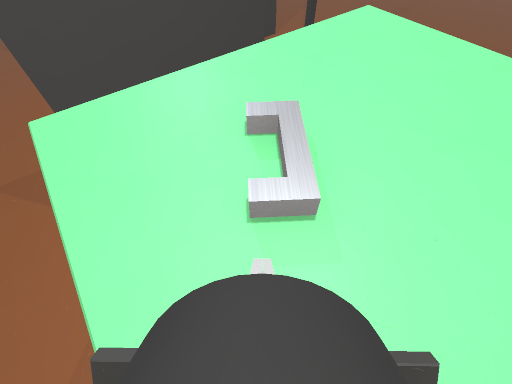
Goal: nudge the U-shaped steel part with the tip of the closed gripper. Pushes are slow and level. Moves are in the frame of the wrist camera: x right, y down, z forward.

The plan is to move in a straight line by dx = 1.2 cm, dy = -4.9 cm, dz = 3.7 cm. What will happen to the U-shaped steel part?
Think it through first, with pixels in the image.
The push goes from (262, 265) to (276, 189).
In the image, it goes mostly up.
The center of mass is at (284, 151).
The push's line passes through the center of mass.
Pushing up, through the center of mass, slides it with almost no turn.
Answer: It slides along with almost no turn.
